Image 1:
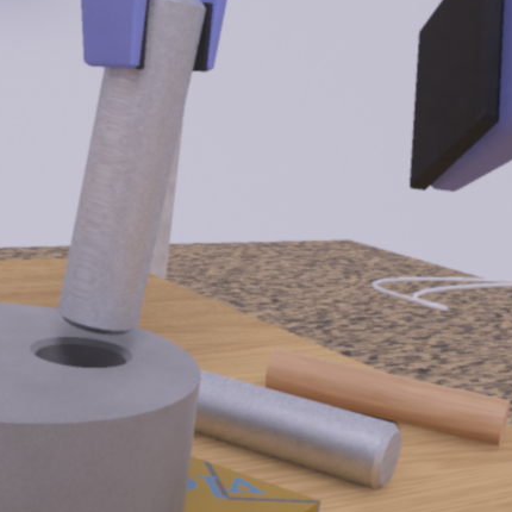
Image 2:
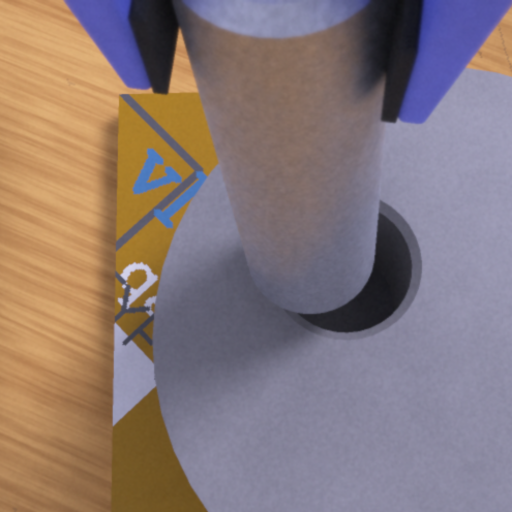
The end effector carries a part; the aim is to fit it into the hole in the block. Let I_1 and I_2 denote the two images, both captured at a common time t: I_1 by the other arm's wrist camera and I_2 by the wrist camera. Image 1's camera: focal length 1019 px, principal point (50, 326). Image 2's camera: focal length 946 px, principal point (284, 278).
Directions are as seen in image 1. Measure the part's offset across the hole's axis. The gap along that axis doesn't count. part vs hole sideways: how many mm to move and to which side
3 mm, left
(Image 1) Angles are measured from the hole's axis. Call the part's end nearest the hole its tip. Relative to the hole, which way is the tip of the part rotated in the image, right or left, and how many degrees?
Left, 5.9 degrees
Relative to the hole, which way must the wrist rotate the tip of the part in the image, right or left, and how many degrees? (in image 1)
Right, 5.9 degrees
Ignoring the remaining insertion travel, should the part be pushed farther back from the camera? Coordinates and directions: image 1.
No.
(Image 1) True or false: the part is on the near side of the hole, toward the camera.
False
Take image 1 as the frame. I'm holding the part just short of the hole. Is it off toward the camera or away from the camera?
It's off away from the camera.
